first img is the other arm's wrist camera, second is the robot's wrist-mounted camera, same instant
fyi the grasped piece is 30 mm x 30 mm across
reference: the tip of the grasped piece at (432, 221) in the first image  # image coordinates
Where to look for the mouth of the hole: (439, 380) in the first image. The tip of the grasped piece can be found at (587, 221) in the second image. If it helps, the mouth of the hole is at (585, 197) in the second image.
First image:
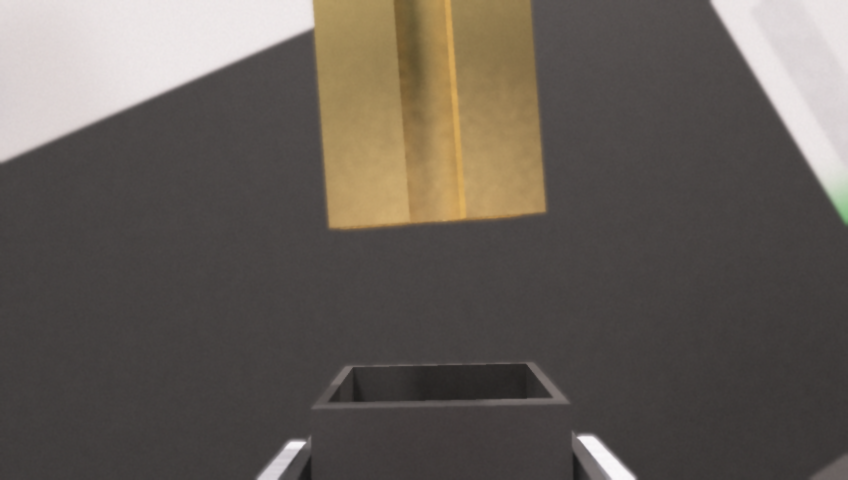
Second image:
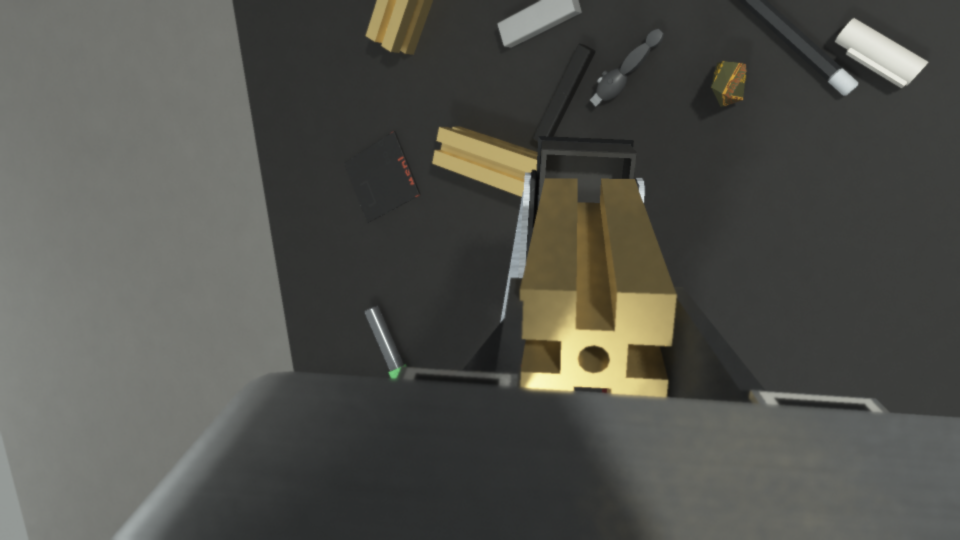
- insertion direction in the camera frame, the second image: [0.10, -0.34, 0.94]
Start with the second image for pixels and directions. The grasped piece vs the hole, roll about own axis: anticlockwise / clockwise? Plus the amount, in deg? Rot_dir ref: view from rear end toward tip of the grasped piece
anticlockwise, 3°
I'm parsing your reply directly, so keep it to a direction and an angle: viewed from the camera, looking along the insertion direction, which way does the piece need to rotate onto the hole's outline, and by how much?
clockwise 3°
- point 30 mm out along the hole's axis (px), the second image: (590, 217)
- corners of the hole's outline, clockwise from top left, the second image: (546, 154), (631, 158), (622, 239), (541, 234)
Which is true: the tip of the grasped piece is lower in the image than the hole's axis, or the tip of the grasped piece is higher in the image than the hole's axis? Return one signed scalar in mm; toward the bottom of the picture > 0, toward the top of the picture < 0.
+2.4
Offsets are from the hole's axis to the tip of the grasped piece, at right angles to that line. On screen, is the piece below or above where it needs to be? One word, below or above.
below
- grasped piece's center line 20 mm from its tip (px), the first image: (423, 95)
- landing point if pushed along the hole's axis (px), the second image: (583, 203)
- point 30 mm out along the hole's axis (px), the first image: (435, 194)
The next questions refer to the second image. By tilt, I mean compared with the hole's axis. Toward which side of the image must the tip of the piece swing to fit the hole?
Left
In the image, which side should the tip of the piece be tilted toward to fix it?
Left
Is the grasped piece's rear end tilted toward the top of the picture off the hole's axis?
no
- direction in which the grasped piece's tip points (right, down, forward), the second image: [0.15, -0.37, 0.92]
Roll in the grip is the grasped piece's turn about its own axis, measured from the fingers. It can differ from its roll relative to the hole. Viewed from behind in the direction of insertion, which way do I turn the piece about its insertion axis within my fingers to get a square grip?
Clockwise
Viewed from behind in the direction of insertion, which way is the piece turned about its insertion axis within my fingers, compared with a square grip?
Anticlockwise
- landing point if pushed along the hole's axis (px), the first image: (436, 383)
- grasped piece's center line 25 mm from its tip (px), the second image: (588, 244)
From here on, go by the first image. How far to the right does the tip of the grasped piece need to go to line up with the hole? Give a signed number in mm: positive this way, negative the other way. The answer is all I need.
+0.5
